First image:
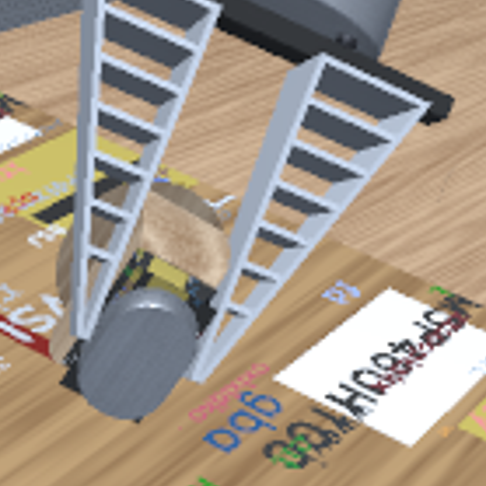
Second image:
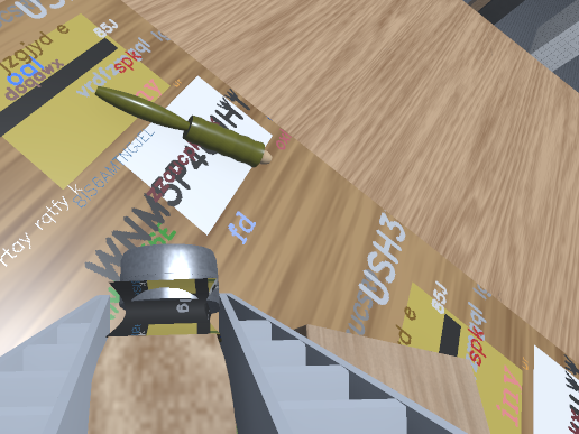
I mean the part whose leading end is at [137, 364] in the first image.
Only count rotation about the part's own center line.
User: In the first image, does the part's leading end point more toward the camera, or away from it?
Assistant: Toward
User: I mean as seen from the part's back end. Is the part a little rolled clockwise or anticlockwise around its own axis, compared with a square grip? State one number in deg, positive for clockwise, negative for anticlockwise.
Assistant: -7
